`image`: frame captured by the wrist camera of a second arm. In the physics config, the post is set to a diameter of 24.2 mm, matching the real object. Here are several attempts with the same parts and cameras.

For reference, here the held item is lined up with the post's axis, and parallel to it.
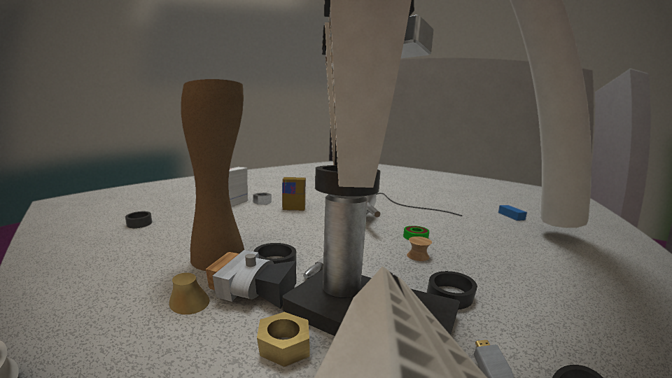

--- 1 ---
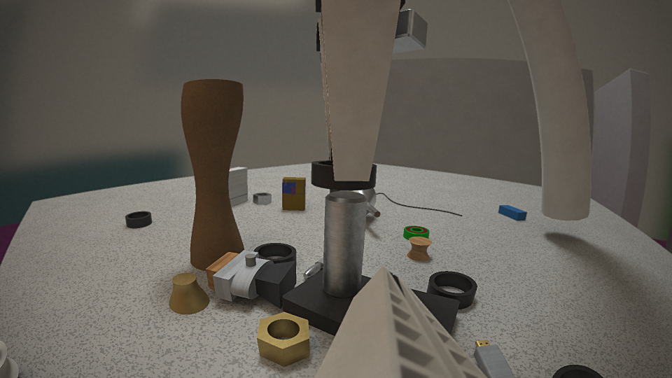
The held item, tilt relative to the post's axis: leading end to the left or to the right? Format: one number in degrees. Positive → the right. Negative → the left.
0
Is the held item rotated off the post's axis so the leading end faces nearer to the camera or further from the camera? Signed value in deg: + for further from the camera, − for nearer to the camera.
0

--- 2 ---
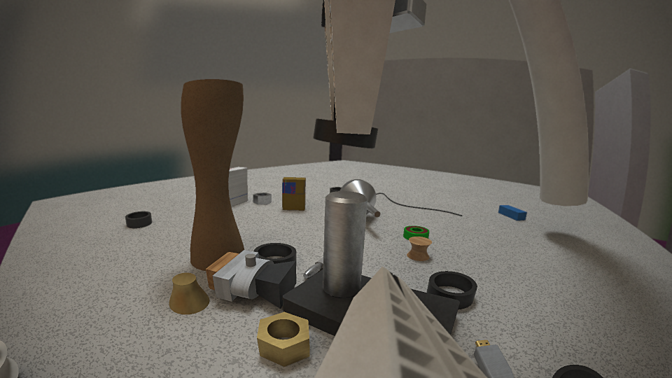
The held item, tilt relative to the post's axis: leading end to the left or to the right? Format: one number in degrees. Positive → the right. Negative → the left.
-6
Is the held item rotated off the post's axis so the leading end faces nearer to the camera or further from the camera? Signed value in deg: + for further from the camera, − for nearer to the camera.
2

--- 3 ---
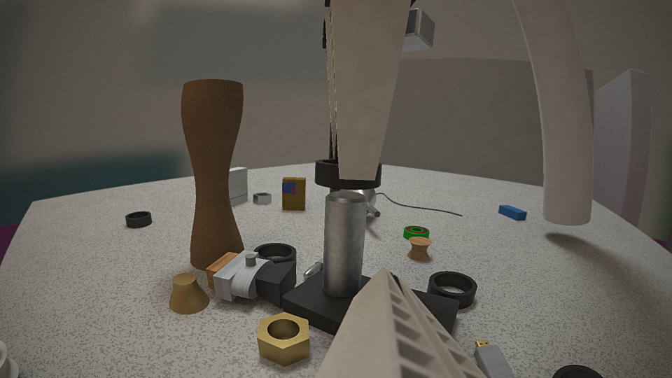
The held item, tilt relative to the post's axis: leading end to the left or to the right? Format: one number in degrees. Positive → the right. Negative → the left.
0
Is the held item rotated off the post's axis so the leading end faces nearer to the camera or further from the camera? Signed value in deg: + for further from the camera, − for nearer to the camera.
0

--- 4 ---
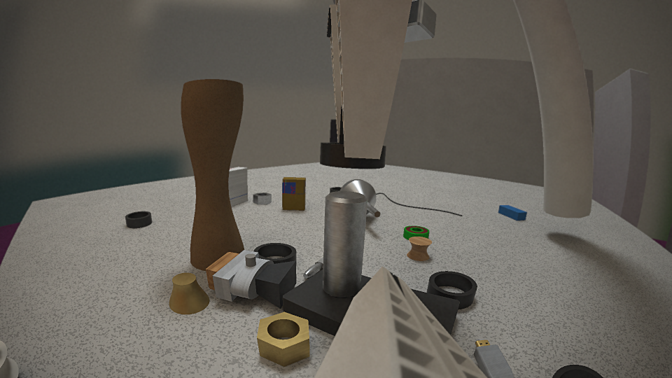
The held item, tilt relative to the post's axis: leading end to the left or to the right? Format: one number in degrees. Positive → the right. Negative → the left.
0
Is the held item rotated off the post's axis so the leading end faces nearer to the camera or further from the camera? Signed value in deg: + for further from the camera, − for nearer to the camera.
0

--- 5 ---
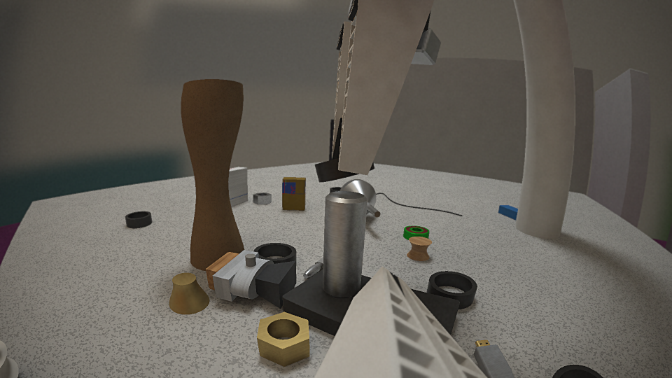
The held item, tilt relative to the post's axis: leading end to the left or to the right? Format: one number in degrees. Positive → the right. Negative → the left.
17
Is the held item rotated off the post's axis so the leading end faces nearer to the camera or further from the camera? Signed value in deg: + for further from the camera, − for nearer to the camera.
-4

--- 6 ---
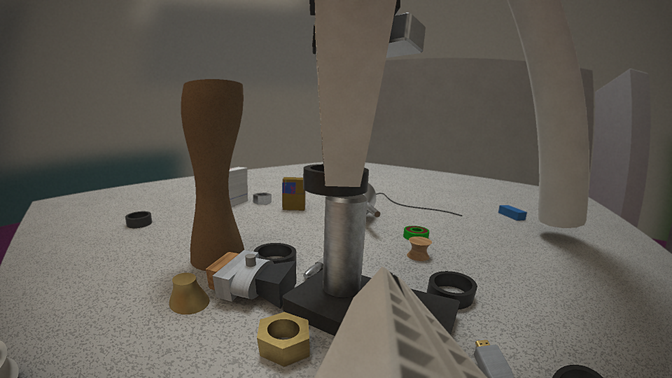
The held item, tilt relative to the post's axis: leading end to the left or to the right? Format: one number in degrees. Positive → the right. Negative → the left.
0
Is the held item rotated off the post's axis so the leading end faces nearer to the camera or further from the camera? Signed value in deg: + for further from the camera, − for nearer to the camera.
2

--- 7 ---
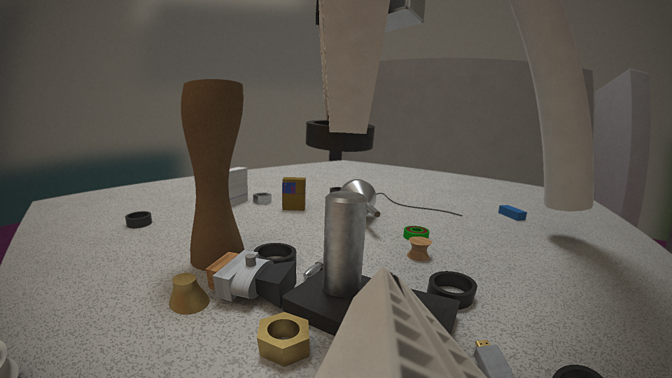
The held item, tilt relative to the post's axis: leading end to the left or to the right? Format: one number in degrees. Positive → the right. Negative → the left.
-1
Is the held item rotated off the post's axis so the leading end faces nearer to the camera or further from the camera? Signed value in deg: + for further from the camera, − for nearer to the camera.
8
